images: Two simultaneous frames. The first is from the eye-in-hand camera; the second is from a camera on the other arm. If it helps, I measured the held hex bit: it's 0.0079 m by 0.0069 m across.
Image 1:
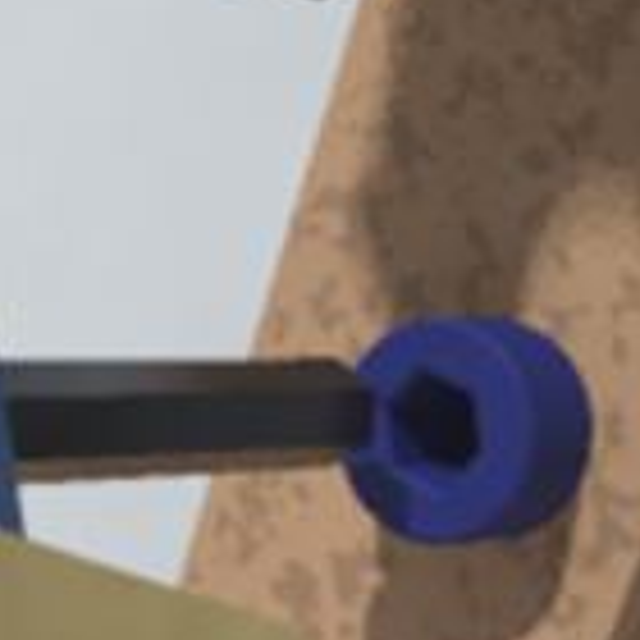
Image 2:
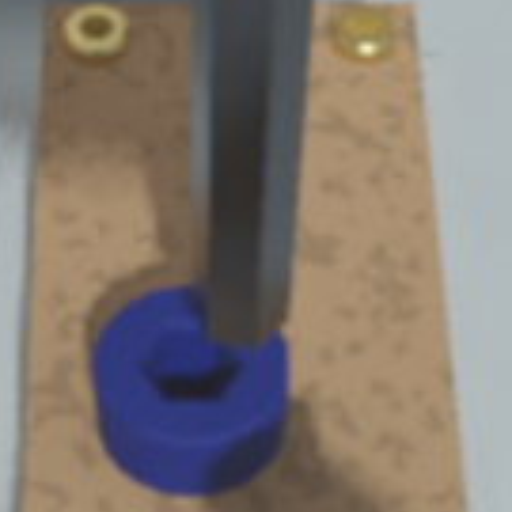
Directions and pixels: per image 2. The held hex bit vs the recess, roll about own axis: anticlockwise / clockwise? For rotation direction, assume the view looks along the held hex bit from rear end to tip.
clockwise
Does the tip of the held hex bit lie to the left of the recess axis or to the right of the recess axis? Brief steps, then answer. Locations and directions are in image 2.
Tip at [240, 315], recess at [191, 360]
Gap along the axis ≈ 5.8 mm
Pushed straight in, it lands at [238, 360]
Its miss has a component of 47.1 px to the right
Scale that way ≈ 12.16 px/mm
Offset = 47.1 / 12.16 = 3.9 mm
=> right
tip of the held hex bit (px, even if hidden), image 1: [338, 412]
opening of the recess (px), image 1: [428, 432]
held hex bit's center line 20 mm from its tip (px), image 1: [154, 418]
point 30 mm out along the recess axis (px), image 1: [154, 444]
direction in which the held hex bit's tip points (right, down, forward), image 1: [0.77, -0.04, 0.64]
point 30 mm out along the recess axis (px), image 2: [190, 83]
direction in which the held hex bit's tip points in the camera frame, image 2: [0.00, 0.47, 0.88]
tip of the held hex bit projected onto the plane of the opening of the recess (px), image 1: [386, 411]
